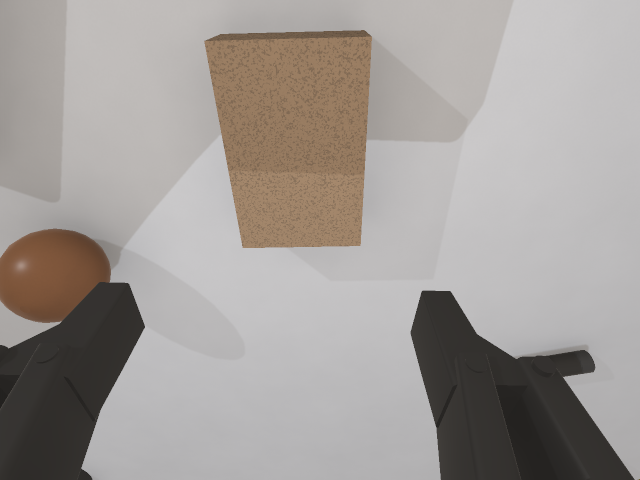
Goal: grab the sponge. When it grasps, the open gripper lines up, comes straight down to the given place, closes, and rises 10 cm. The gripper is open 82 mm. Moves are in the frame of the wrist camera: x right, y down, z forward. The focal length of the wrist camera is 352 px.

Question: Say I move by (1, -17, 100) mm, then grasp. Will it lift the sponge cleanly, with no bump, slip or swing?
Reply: No

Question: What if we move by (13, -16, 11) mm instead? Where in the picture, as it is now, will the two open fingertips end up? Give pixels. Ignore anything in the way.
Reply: (195, 249) and (445, 256)

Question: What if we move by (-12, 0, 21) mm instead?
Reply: (134, 295) and (365, 301)
